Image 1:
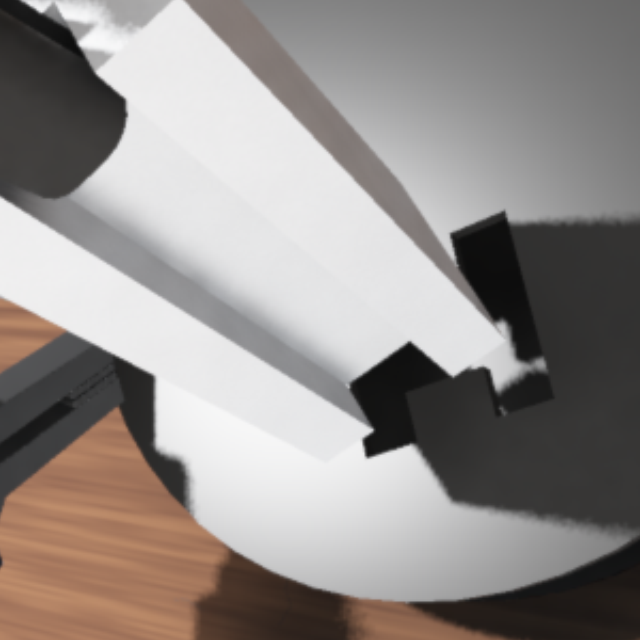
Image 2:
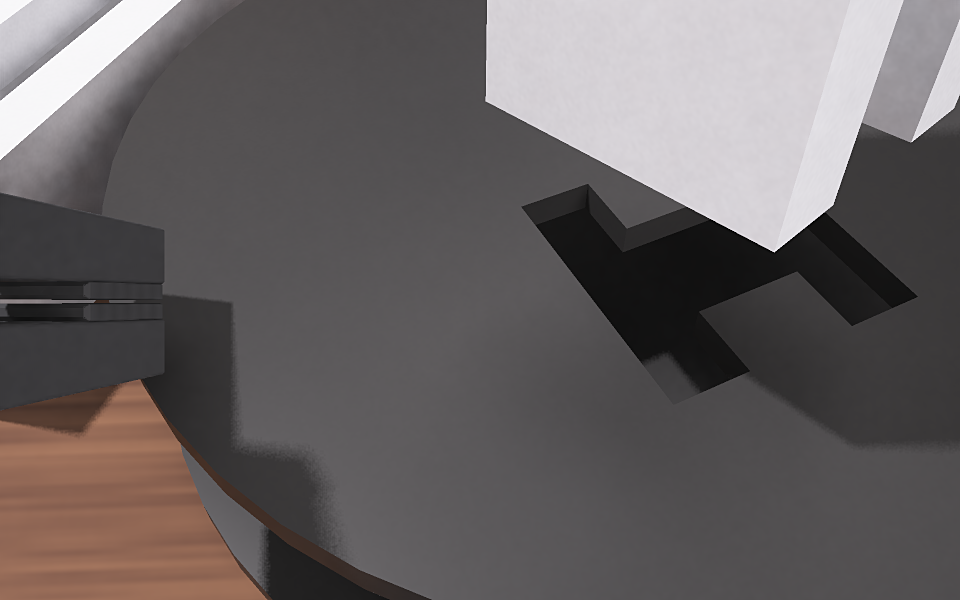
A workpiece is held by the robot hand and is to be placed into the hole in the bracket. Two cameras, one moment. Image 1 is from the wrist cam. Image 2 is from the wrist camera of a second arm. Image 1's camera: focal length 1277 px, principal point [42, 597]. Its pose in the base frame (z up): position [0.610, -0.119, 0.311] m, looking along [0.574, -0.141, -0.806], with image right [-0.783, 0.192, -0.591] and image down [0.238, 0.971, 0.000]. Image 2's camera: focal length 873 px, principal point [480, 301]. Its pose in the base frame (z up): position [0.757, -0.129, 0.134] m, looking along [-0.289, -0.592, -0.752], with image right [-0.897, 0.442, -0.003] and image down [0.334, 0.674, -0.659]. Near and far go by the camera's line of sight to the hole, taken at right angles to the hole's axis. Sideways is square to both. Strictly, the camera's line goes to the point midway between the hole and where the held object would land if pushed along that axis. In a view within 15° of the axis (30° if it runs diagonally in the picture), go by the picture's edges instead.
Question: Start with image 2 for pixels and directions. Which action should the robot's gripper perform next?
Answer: Swing the workpiece's back end 6° toward the viewer, pivoting on its leading end. Turn it 18° clockwise, as seen from its back end. Shift the workpiece 0.4 cm to the right and 0.3 cm away from the viewer. Then push it straight in.
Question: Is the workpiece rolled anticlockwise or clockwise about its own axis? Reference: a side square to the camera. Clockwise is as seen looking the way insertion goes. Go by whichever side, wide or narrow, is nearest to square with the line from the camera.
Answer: clockwise
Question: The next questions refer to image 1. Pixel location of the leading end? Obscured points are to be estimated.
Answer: [363, 323]
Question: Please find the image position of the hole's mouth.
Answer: [433, 338]
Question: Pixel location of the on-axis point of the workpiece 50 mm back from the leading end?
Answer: [256, 237]
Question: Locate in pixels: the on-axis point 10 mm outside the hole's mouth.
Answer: [416, 330]
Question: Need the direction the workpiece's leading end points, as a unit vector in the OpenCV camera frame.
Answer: [0.56, 0.11, 0.82]
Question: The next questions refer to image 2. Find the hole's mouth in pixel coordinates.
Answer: [709, 249]
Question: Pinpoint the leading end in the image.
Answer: [719, 104]
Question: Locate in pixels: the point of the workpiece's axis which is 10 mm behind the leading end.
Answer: [736, 26]
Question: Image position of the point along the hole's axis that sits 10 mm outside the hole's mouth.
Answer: [724, 198]
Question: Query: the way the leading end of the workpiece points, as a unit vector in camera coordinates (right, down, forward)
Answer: [-0.01, 0.74, 0.67]
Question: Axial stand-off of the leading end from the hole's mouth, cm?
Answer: 2.7 cm
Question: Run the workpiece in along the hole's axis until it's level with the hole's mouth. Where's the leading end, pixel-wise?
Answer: [681, 258]
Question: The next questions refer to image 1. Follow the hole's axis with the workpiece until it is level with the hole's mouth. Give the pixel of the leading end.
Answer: [411, 345]
